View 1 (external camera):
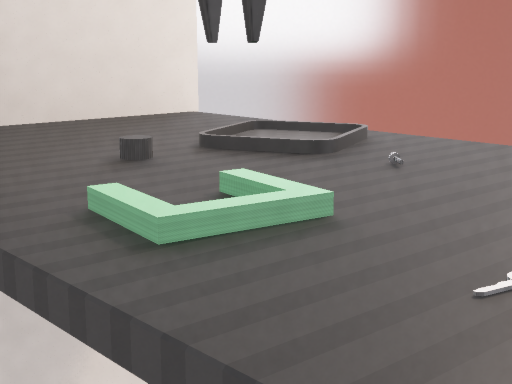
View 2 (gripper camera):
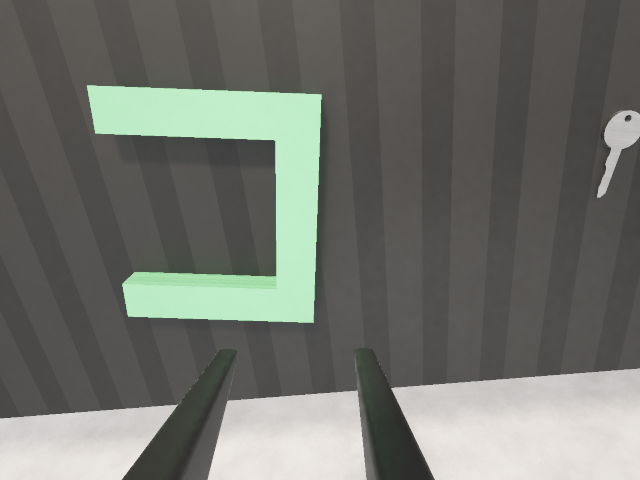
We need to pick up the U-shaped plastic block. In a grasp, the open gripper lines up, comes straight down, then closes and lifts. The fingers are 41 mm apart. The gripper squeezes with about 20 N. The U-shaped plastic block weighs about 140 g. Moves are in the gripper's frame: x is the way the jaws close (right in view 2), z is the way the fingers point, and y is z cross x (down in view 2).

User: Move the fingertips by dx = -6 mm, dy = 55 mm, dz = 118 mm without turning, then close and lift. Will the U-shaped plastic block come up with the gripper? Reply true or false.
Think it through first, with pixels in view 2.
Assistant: Open fingertips: [271, 308] and [329, 308]
Their height above the table: 8 mm
Way in: a finger hits the U-shaped plastic block at [262, 318].
Answer: false

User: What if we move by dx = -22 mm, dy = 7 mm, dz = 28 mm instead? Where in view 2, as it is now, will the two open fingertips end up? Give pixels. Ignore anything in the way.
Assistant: [200, 325] and [296, 324]

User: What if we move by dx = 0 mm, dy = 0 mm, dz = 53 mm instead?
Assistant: [260, 282] and [345, 282]

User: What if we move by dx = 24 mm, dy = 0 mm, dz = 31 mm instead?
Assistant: [309, 306] and [405, 306]

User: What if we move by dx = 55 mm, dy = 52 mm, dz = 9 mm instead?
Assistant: [383, 440] and [480, 440]
